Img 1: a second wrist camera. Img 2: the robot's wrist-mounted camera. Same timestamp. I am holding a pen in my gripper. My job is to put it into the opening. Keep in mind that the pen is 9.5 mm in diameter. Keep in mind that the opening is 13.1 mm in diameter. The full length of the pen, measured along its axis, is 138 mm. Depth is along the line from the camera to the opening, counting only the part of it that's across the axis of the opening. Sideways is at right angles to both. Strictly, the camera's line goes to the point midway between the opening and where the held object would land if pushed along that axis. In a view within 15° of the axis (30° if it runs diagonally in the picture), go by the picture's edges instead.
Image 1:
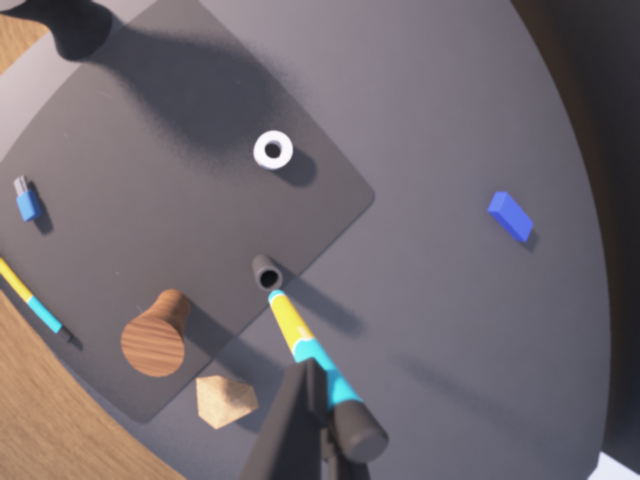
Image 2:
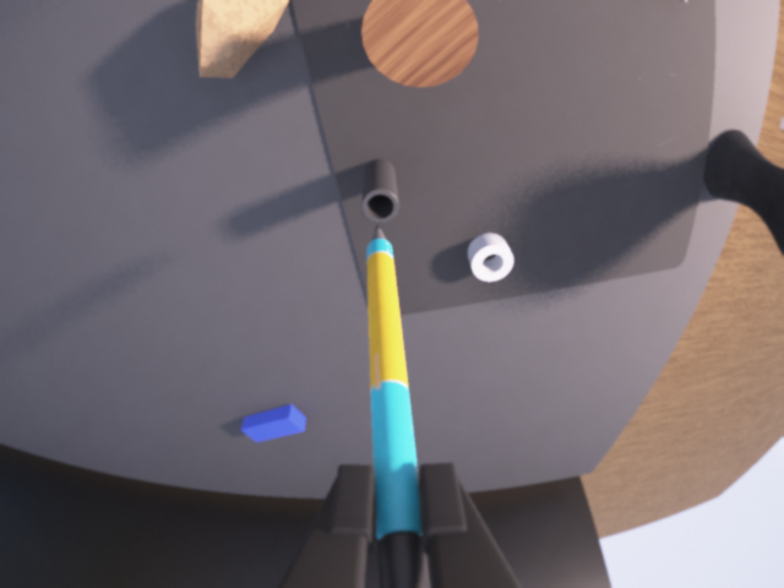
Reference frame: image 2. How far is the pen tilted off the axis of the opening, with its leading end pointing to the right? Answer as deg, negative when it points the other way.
-1.8
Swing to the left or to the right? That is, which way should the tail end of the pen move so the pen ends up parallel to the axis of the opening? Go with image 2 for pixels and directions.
Left
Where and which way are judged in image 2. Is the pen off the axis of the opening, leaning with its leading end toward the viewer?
Yes
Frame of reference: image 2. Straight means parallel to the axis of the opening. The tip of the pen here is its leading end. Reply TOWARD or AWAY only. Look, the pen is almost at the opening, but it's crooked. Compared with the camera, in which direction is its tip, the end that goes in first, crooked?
TOWARD
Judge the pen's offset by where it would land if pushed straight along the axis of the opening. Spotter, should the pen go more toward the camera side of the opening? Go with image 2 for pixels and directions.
No
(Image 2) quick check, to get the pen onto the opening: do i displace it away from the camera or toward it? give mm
away from the camera, 1.1 mm
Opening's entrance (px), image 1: (269, 279)
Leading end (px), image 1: (273, 290)
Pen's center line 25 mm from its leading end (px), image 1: (279, 302)
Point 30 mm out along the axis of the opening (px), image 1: (275, 292)
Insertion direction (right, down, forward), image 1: [-0.26, -0.12, 0.96]
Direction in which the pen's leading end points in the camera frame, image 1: [-0.27, -0.08, 0.96]
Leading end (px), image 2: (377, 225)
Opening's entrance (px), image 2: (380, 206)
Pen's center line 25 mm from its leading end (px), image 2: (379, 258)
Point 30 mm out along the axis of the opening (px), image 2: (380, 237)
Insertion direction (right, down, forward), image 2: [-0.03, -0.61, 0.79]
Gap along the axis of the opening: 21.6 mm
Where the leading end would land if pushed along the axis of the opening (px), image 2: (377, 204)
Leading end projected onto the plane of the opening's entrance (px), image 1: (269, 281)
